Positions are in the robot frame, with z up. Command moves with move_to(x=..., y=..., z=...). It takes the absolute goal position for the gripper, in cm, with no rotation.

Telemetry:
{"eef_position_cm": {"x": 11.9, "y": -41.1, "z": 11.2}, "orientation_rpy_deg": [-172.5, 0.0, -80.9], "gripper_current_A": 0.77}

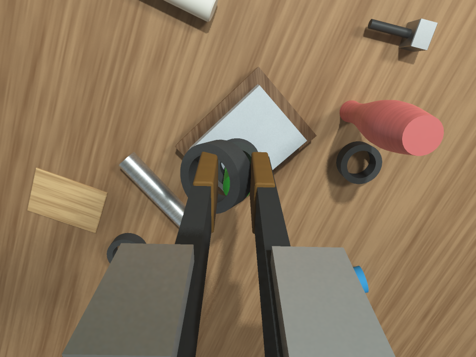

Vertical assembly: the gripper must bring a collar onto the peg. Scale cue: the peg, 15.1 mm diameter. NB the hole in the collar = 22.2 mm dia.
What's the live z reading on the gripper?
11.2 cm
